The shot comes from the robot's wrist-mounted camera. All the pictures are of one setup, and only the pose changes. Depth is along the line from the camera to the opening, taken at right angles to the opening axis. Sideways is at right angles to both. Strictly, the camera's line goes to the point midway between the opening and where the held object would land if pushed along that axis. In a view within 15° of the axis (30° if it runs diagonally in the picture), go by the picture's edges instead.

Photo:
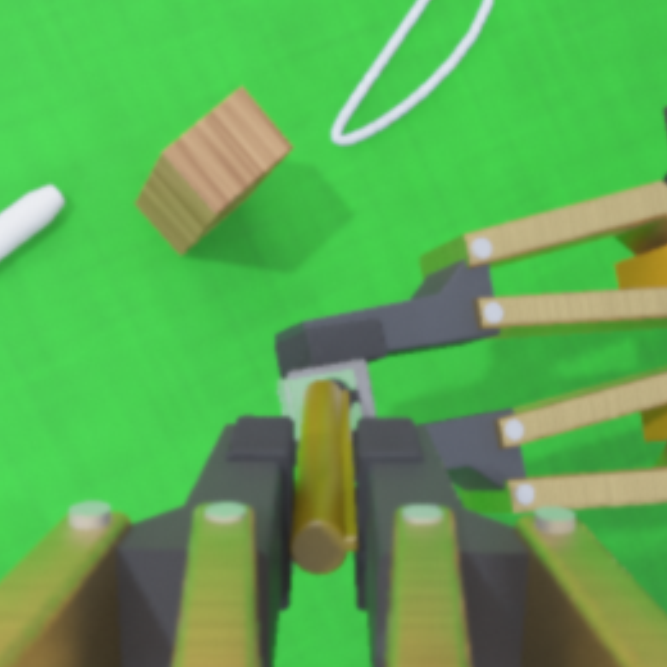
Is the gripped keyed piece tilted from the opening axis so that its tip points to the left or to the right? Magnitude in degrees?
Right, 3°
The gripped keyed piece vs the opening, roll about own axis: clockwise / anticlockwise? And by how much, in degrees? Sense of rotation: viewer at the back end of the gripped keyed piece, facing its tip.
Clockwise, 2°
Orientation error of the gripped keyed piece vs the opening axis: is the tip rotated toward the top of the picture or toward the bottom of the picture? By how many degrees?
Up, 18°
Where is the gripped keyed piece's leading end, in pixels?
(322, 397)
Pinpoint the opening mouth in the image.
(332, 399)
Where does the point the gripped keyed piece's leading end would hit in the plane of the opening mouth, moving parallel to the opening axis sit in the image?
(320, 399)

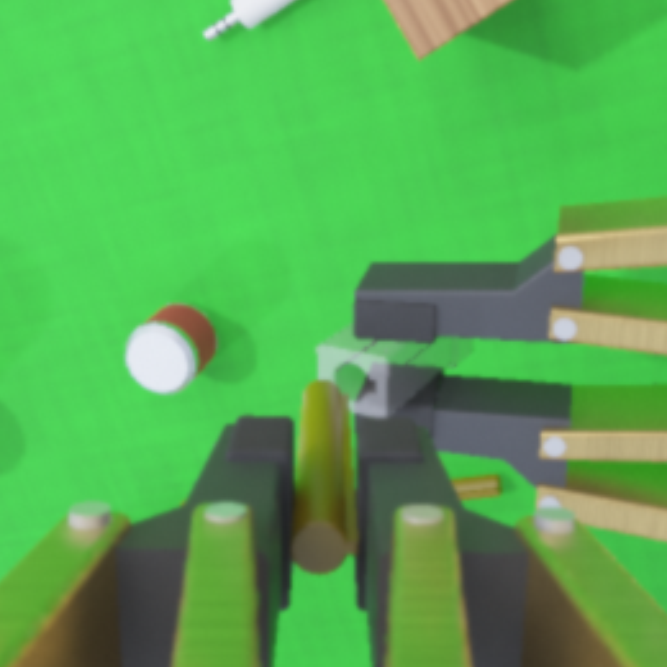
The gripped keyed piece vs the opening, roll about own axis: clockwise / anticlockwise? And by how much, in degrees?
Anticlockwise, 1°
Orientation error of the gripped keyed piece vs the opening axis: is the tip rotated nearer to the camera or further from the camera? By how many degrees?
Further, 28°
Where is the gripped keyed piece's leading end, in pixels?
(322, 397)
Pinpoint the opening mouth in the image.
(351, 382)
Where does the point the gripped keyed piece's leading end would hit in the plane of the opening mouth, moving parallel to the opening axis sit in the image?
(353, 374)

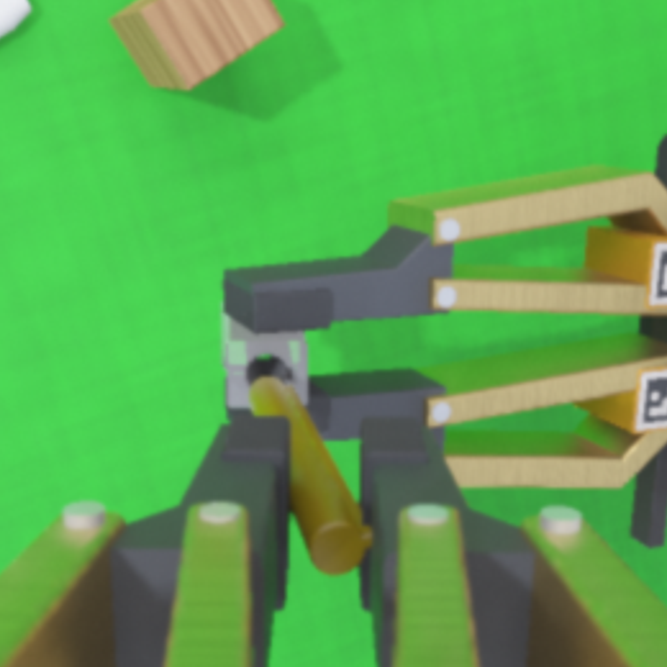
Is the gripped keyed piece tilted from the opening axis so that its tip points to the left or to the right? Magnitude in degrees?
Left, 6°
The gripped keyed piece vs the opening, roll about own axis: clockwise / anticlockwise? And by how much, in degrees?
Anticlockwise, 13°
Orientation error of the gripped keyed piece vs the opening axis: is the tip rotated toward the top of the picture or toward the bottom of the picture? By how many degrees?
0°
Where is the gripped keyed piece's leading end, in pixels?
(267, 395)
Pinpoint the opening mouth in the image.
(267, 375)
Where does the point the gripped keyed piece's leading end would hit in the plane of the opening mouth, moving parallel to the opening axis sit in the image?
(266, 382)

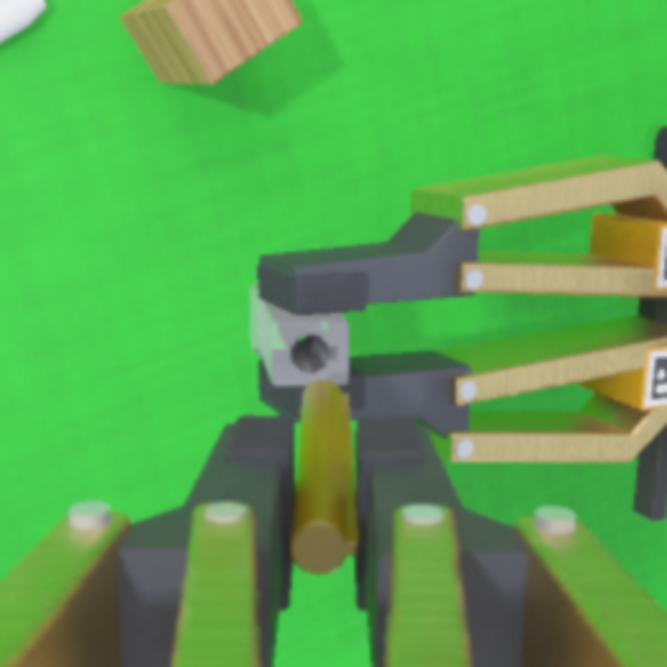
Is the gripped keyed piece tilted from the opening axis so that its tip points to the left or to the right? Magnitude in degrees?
Right, 7°
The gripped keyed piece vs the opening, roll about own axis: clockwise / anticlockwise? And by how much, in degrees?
0°
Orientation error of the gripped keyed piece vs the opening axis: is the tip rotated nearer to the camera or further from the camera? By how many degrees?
Further, 4°
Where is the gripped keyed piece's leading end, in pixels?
(322, 397)
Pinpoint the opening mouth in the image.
(310, 354)
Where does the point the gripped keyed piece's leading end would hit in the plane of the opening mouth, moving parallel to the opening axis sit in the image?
(310, 374)

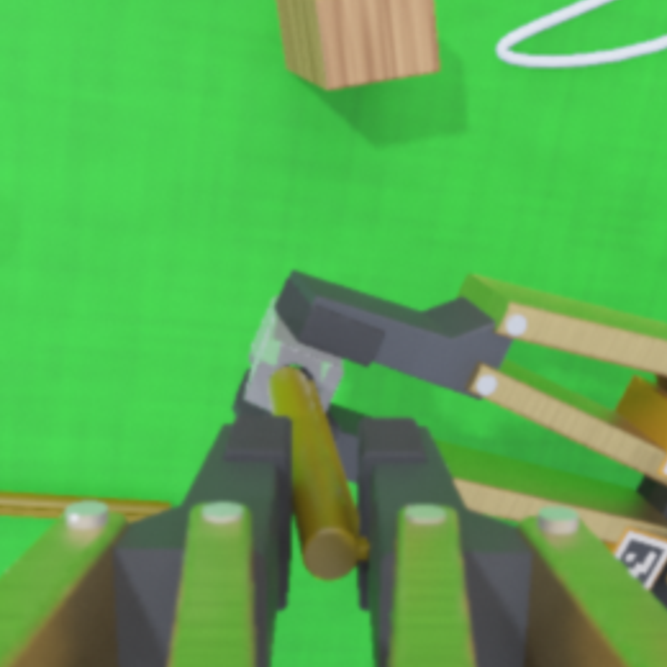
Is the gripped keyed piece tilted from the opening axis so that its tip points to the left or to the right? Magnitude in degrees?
Left, 7°
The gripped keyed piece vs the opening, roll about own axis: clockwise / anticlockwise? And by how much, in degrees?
Anticlockwise, 23°
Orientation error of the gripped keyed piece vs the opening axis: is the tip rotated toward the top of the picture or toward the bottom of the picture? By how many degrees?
Up, 3°
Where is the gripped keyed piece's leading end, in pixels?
(287, 385)
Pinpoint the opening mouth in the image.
(293, 385)
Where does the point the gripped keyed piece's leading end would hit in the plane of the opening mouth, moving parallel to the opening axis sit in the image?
(288, 377)

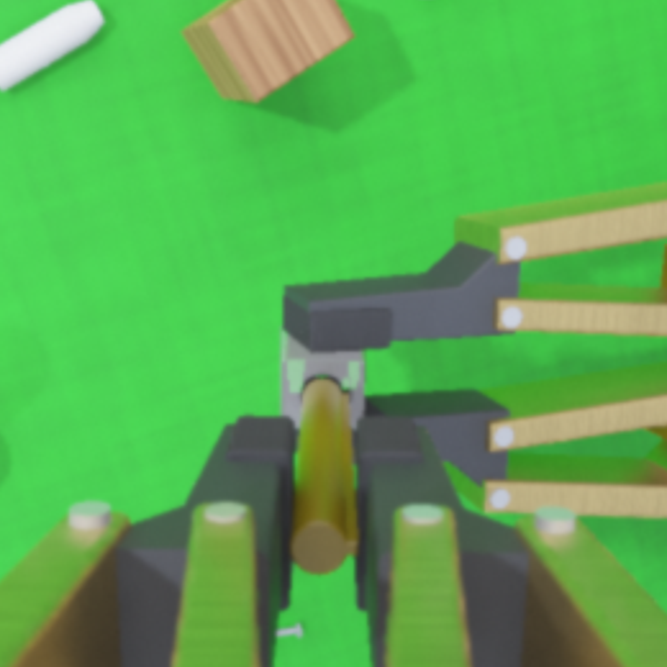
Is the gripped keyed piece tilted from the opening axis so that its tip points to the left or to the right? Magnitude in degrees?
0°
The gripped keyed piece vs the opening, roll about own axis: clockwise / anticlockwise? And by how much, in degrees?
0°
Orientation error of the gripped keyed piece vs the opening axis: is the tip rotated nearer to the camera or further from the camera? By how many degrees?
0°
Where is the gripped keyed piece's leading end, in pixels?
(322, 397)
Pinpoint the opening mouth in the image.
(322, 395)
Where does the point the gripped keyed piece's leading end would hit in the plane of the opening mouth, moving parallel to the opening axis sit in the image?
(322, 395)

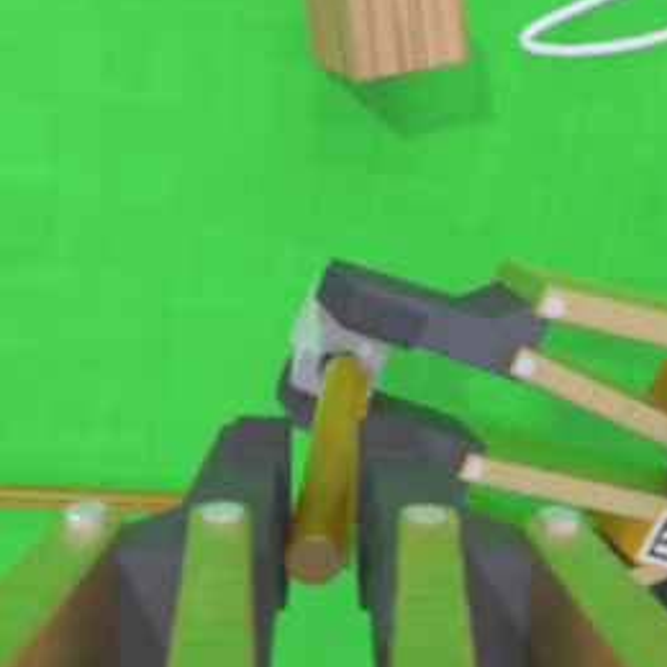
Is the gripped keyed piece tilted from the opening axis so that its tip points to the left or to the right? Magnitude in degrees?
Right, 4°
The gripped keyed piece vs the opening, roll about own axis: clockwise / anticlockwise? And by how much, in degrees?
Anticlockwise, 22°
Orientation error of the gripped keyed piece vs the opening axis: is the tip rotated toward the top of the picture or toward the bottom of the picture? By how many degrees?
Up, 5°
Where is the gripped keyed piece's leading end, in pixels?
(344, 373)
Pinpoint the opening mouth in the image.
(339, 369)
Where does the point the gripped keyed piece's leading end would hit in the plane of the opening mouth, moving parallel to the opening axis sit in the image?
(343, 359)

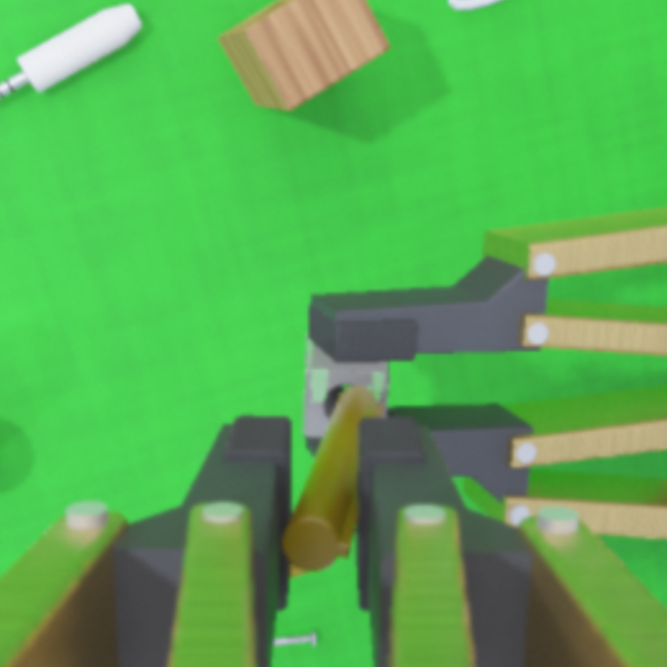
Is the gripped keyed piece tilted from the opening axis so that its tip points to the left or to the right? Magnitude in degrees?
Right, 4°
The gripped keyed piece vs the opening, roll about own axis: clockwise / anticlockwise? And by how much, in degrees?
Clockwise, 6°
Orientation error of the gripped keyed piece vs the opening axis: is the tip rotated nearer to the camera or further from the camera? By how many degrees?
Further, 1°
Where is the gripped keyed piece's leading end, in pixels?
(357, 404)
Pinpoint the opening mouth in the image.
(345, 405)
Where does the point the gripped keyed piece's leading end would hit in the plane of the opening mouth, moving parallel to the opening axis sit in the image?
(357, 403)
